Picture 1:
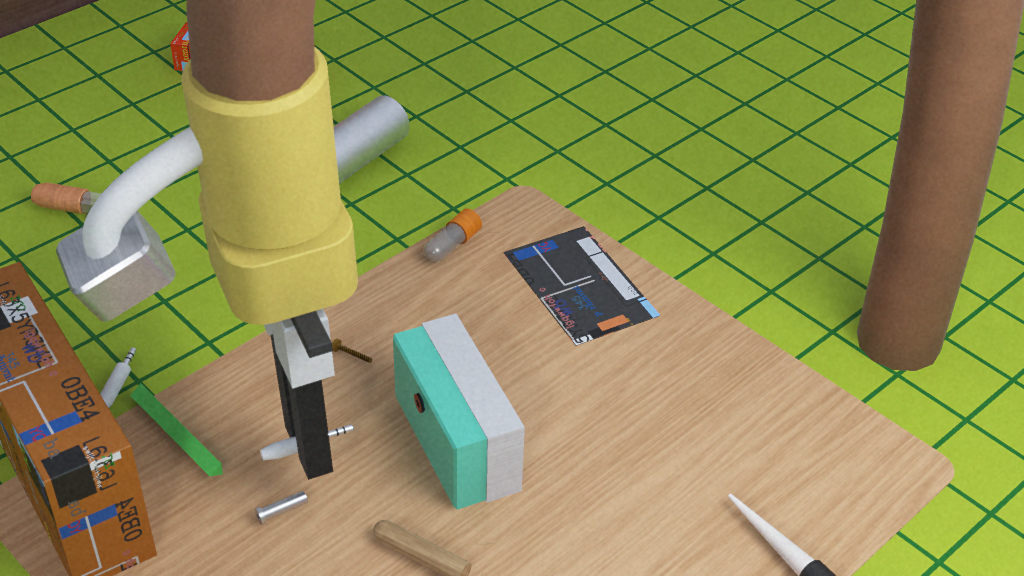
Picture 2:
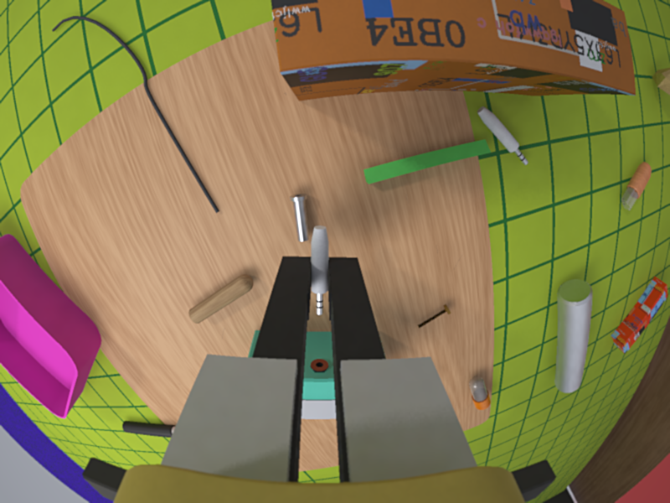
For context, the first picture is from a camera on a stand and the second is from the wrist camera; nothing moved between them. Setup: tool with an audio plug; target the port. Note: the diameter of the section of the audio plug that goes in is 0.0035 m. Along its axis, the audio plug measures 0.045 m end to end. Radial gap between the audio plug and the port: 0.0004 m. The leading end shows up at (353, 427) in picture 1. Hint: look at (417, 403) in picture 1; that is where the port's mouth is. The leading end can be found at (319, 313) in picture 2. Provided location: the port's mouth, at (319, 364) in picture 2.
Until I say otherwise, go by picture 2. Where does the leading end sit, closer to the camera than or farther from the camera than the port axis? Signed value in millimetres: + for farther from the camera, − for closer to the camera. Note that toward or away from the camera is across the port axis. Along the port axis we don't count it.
2.7

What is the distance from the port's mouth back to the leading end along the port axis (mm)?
33.5

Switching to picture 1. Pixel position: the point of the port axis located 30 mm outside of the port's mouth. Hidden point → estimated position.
(359, 421)

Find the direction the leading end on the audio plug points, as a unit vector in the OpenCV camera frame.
[0.91, -0.26, 0.33]

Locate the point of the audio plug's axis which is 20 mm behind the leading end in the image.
(313, 439)

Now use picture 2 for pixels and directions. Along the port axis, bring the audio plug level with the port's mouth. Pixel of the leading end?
(319, 361)

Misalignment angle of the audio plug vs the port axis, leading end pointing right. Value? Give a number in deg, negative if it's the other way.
1

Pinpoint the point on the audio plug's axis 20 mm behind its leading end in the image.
(319, 278)

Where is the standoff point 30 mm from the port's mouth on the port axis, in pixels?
(319, 322)

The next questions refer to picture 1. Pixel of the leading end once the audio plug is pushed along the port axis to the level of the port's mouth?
(418, 407)
